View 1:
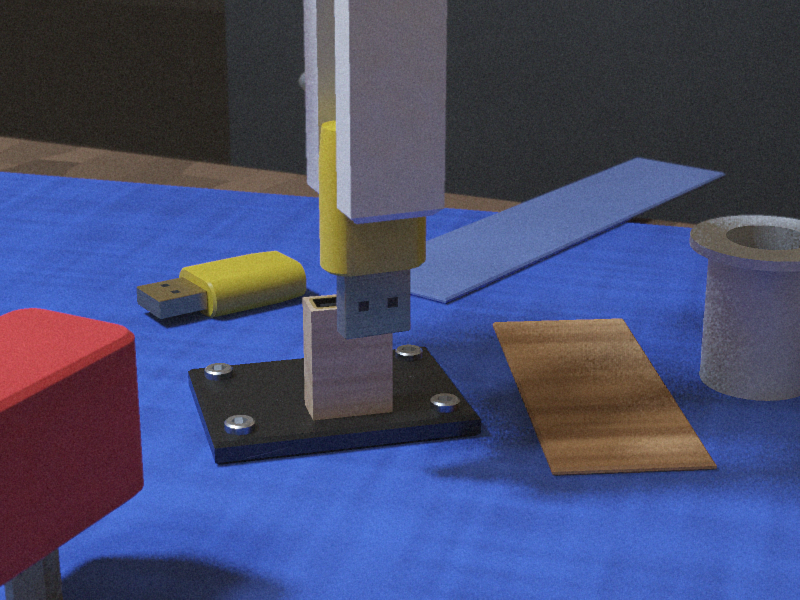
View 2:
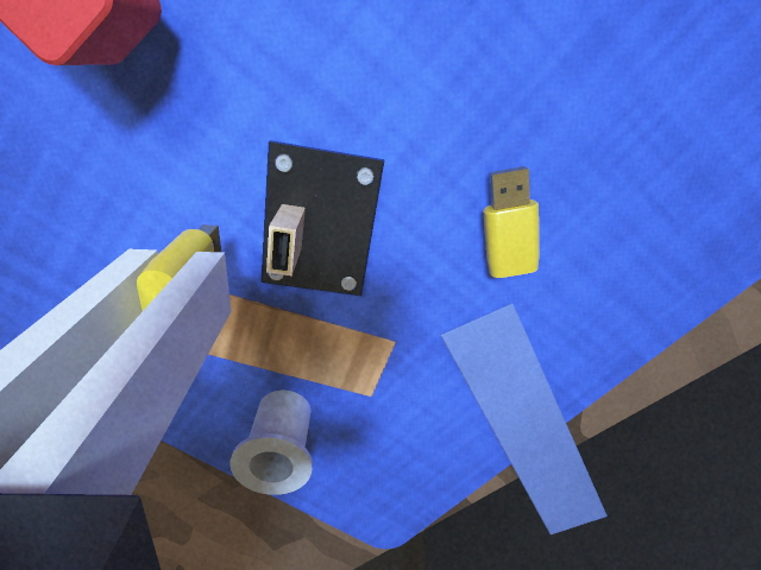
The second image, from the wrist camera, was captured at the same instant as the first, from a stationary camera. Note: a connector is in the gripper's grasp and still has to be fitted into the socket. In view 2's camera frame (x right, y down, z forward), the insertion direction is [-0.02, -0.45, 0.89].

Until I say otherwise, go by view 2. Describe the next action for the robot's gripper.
Roll the connector 7° clockwise, as seen from its rear end. Move the connector 19.1 mm right and 3.0 mm down in the image. Then push it straight in.
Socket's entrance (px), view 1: (347, 300)
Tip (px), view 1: (373, 331)
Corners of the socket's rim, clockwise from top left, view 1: (311, 299), (376, 293), (383, 302), (317, 308)
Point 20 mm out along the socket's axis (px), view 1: (346, 196)
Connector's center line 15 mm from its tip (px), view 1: (373, 248)
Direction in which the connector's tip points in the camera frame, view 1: [0.00, 0.94, 0.34]
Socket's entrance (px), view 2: (280, 251)
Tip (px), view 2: (213, 244)
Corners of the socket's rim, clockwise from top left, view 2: (273, 230), (290, 233), (287, 271), (271, 268)
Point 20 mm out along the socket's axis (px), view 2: (267, 281)
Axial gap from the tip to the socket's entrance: 1.2 mm
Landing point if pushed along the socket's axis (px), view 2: (214, 242)
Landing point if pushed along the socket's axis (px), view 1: (373, 337)
